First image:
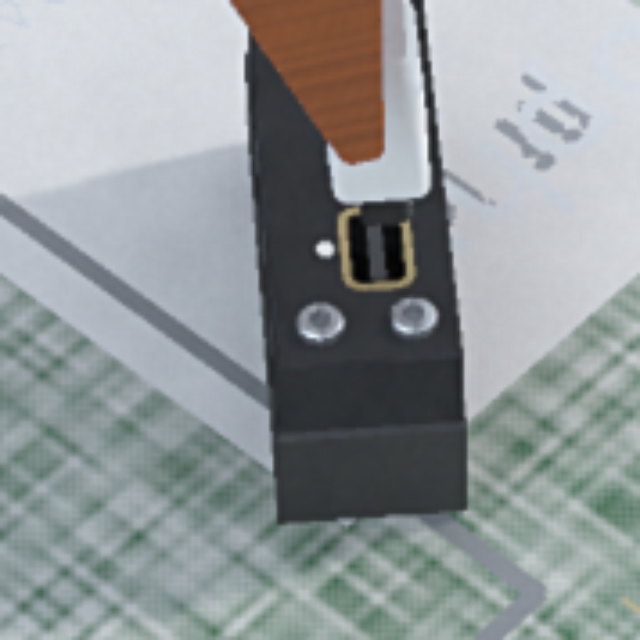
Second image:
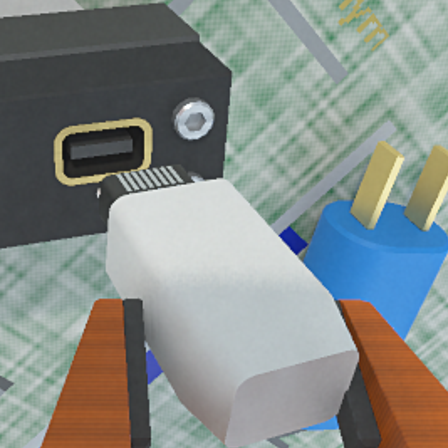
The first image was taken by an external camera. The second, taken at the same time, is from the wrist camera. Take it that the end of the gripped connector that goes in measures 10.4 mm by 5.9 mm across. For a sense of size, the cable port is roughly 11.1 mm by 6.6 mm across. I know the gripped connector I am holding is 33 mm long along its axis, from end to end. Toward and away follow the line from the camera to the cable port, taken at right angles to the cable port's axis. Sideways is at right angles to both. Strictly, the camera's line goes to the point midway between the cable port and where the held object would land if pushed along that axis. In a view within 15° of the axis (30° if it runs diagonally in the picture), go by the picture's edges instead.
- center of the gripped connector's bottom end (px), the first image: (384, 189)
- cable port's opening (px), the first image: (376, 247)
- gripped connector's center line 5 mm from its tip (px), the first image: (381, 165)
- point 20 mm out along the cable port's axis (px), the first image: (375, 136)
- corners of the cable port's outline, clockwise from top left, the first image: (345, 214), (400, 210), (407, 281), (351, 284)
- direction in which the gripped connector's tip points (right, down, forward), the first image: [0.00, 0.58, 0.82]
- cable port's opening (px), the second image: (103, 152)
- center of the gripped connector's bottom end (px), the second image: (139, 189)
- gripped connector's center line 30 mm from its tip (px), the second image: (274, 375)
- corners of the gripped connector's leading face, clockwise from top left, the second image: (99, 175), (182, 161), (177, 202), (97, 217)
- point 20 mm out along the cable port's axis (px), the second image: (150, 235)
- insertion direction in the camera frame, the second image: [-0.24, -0.52, 0.82]
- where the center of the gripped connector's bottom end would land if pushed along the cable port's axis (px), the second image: (112, 144)
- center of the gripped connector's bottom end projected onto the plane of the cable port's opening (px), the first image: (385, 255)
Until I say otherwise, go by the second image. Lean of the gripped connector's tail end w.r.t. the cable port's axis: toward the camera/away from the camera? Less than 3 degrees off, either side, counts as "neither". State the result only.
away
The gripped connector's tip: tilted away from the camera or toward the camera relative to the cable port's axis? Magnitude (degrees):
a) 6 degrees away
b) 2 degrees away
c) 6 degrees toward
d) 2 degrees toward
c
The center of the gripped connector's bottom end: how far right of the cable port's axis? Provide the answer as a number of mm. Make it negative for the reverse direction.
+2
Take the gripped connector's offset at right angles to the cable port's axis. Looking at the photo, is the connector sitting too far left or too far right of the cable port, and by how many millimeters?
Too far right, 2 mm
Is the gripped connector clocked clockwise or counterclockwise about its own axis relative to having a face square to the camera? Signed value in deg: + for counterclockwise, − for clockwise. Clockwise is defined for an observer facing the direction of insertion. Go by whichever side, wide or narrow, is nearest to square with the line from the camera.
-33
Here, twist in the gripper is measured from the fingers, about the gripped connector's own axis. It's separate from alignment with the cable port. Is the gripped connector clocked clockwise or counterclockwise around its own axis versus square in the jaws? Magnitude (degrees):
clockwise, 2 degrees
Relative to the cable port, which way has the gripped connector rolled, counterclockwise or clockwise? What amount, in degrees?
clockwise, 2 degrees
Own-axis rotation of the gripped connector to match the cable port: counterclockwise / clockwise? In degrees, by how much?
counterclockwise, 2 degrees
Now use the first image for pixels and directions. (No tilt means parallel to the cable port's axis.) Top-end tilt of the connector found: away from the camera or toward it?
The top end is tilted 6° toward the camera.
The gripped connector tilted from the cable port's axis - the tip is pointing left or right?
right
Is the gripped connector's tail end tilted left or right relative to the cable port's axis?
left
